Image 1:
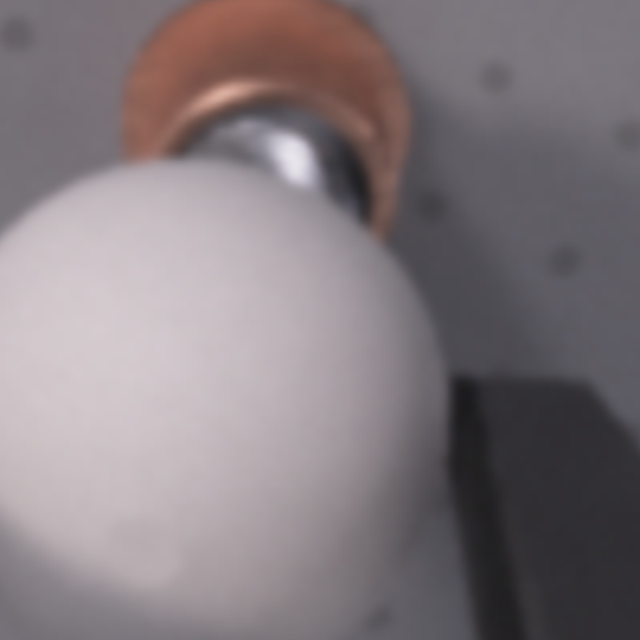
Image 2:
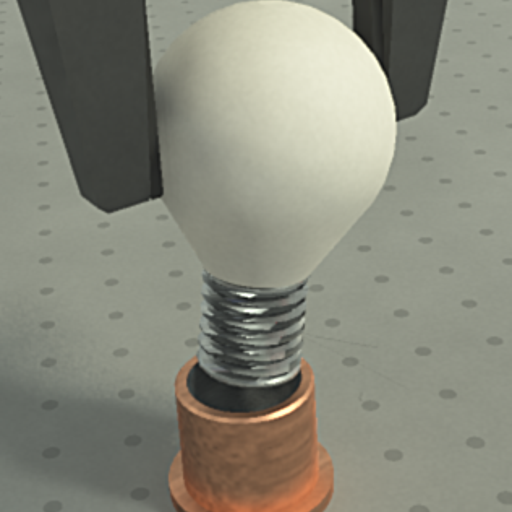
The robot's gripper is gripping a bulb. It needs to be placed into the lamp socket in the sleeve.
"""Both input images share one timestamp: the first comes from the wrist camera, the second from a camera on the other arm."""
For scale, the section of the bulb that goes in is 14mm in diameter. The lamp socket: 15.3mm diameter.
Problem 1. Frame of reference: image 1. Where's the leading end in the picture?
(262, 208)
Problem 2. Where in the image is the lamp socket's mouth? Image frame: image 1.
(268, 203)
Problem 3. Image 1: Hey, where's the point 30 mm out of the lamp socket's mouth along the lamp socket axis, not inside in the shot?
(278, 396)
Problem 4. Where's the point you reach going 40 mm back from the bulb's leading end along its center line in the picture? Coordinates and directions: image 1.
(166, 482)
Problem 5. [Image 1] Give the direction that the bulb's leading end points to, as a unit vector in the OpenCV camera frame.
[0.14, -0.32, 0.94]
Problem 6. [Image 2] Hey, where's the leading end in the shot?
(248, 363)
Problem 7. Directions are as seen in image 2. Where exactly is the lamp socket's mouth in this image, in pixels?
(244, 377)
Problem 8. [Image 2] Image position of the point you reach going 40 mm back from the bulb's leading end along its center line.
(271, 66)
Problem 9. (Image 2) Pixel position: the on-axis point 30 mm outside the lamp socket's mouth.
(228, 169)
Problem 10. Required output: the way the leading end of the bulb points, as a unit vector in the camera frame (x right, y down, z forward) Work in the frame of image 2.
[-0.06, 0.96, 0.27]
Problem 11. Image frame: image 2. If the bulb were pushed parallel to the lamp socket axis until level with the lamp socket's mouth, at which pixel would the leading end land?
(249, 378)
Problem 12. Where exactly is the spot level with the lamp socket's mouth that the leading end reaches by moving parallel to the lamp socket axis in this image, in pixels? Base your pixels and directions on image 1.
(261, 195)
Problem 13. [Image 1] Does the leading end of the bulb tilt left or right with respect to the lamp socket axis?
right
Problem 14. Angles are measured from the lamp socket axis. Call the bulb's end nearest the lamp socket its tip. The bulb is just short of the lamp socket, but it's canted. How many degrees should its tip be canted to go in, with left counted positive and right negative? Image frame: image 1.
+9°
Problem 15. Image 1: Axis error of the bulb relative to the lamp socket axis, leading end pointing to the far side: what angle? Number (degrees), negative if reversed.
0
